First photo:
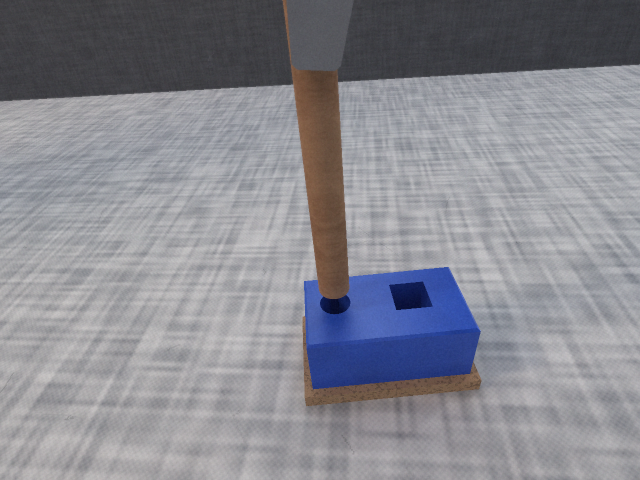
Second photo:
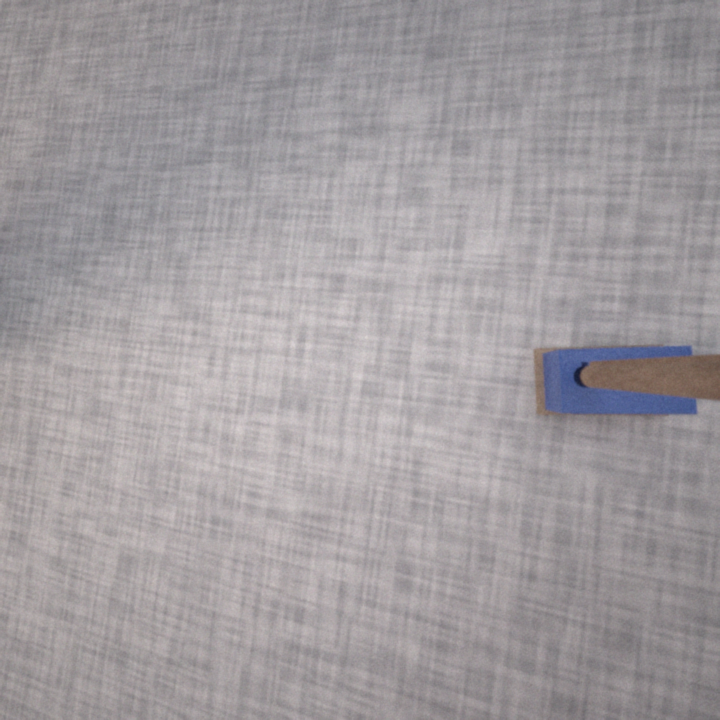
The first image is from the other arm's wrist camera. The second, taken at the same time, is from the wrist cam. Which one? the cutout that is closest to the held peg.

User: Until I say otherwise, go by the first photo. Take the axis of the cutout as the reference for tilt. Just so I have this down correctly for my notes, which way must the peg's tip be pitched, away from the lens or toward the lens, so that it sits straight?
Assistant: Toward
